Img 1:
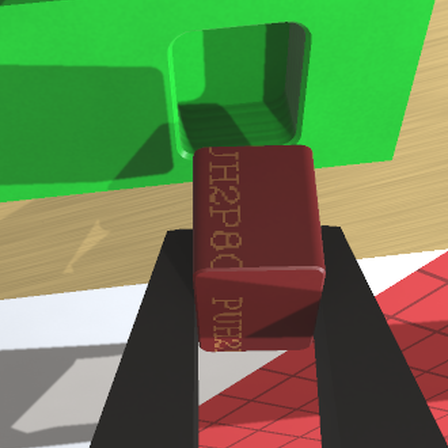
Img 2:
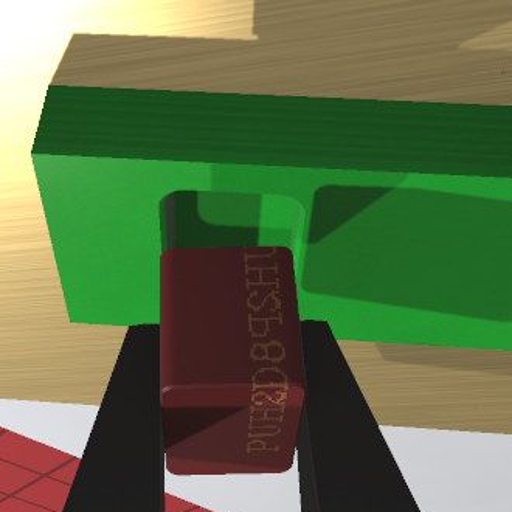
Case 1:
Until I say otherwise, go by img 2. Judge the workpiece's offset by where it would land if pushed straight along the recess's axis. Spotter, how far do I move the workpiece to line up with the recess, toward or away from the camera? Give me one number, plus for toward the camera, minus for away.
-7.6 mm
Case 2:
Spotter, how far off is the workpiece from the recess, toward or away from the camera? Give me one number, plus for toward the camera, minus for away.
+7.6 mm
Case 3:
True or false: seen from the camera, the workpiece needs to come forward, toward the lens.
False
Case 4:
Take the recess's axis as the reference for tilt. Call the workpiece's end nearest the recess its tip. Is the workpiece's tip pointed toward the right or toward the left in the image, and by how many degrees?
Toward the left, 6°
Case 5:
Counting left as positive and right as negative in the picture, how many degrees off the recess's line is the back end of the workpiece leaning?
-6°
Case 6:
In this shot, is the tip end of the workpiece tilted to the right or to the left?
It's tilted to the left.
